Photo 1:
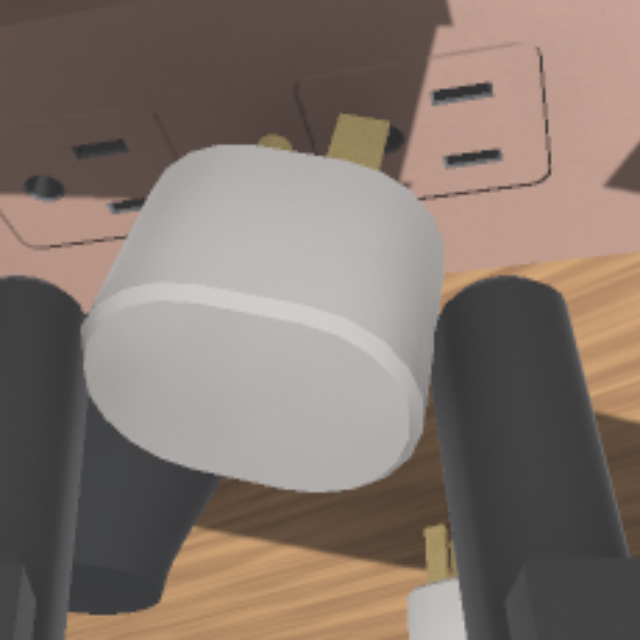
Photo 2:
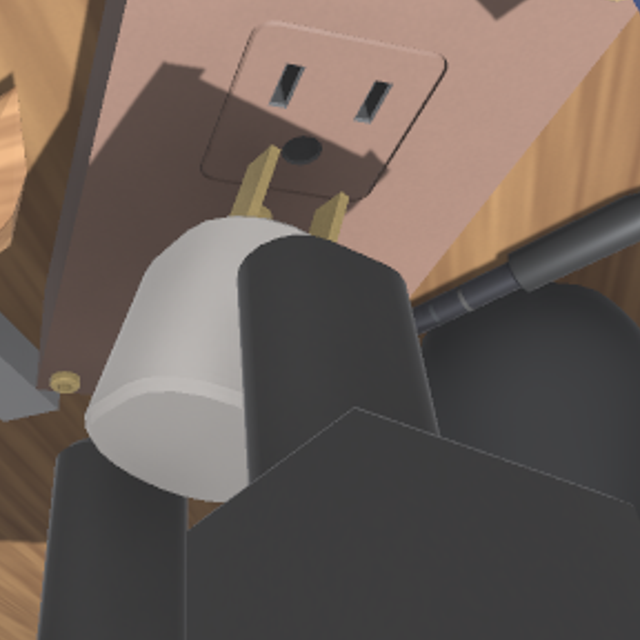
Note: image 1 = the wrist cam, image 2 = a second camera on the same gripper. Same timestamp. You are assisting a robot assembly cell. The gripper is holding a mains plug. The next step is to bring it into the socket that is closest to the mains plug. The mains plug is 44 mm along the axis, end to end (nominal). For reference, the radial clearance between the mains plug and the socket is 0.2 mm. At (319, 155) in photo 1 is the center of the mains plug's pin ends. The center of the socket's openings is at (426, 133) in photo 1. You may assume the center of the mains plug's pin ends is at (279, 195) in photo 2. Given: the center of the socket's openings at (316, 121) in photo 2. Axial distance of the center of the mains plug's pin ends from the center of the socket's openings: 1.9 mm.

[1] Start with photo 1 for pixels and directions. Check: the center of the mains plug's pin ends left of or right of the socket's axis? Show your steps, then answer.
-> Tip at (319, 155), socket at (426, 133)
Gap along the axis ≈ 1.9 mm
Pushed straight in, it lands at (319, 144)
Its miss has a component of 107.1 px left
Scale that way ≈ 7.78 px/mm
Offset = 107.1 / 7.78 = 13.8 mm
Final answer: Left
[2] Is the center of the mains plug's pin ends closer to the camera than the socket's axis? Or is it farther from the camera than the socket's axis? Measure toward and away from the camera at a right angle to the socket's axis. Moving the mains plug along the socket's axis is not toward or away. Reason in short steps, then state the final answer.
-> Photo 1: tip at (319, 155), socket at (426, 133)
Photo 2: tip at (279, 195), socket at (316, 121)
Let g be the gap along the axis, d the offset away from photo 1's camera, and s the offset to the right in photo 1
s ≈ -13.8 mm
In photo 1 it looks 1.7 mm out along the axis: 0.76 g + 0.65 d + 0.04 s = 1.7
In photo 2 it looks -7.2 mm across the axis (right is positive): 0.8 d + 0.6 s = -7.2
Solving: g = 1.8 mm, d = 1.3 mm
Final answer: Farther
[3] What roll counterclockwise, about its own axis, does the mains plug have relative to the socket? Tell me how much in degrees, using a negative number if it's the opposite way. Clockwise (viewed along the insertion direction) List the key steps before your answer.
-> Across its tip, its midline runs from (258, 145) to (382, 166)
Matched to the socket, that would run from (259, 159) to (382, 151)
So it's rolled about 16° clockwise
Final answer: -16
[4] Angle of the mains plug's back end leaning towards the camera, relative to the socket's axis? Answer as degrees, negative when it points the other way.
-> +17
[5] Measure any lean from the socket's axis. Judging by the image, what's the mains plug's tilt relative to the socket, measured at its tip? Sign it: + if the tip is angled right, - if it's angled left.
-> 9°
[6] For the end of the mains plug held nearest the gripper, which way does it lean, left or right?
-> left
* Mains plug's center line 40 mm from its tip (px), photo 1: (251, 371)
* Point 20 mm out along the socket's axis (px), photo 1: (436, 262)
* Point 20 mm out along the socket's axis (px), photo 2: (334, 230)
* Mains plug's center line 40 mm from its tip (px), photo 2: (202, 422)
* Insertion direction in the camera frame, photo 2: [-0.02, -0.80, 0.59]
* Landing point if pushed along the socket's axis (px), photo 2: (278, 185)
